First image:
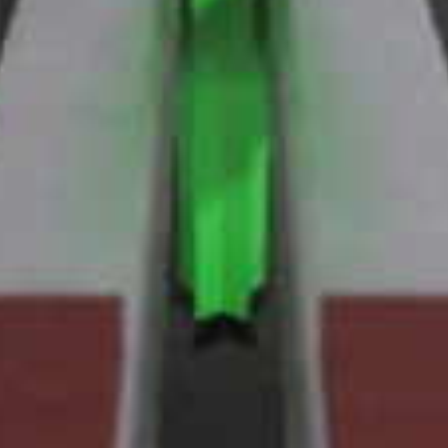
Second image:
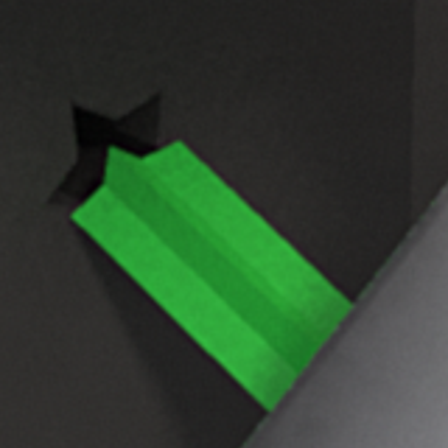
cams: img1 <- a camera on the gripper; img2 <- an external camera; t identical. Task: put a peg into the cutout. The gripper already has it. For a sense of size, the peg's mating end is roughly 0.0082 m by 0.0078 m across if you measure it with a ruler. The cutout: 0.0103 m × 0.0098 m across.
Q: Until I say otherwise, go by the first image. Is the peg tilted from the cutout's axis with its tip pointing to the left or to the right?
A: Right
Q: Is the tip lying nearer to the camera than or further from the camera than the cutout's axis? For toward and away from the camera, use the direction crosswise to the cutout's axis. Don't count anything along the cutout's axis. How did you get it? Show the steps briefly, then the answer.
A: The first image: tip at (222, 291), cutout at (222, 308)
The second image: tip at (132, 192), cutout at (120, 168)
Let g be the gap along the axis, d the offset away from the first image's camera, and s the offset to the right in the first image
s ≈ -0.1 mm
In the first image it looks 1.6 mm out along the axis: 0.37 g + 0.93 d = 1.6
In the second image it looks 1.2 mm out along the axis: 0.59 g + 0.28 d - 0.76 s = 1.2
Solving: g = 1.3 mm, d = 1.2 mm
Answer: Further
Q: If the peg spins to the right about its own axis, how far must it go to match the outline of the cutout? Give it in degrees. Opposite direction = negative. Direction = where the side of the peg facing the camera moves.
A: 5
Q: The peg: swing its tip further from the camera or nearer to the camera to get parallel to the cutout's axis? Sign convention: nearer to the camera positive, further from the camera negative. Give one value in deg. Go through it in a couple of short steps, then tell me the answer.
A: If it were straight, the peg would be seen about 22° from end-on
It's seen about 39° from end-on
Its back end leans 39 - 22 = 17° further from the camera, so its tip points nearer to the camera
Answer: -17
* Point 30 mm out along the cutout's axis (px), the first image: (233, 174)
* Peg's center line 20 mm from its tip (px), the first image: (222, 150)
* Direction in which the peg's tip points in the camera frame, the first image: [-0.01, 0.79, 0.62]
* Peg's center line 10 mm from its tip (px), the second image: (223, 280)
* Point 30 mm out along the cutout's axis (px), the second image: (414, 304)
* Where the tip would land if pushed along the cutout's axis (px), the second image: (120, 186)
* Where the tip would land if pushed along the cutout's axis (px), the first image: (222, 296)
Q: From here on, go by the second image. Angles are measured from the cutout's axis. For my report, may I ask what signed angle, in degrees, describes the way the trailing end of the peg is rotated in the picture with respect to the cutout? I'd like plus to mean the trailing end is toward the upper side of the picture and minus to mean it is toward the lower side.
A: -14°
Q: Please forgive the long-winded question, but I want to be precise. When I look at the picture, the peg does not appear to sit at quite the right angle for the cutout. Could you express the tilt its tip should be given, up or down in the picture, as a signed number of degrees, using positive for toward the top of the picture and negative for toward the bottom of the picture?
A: -14°
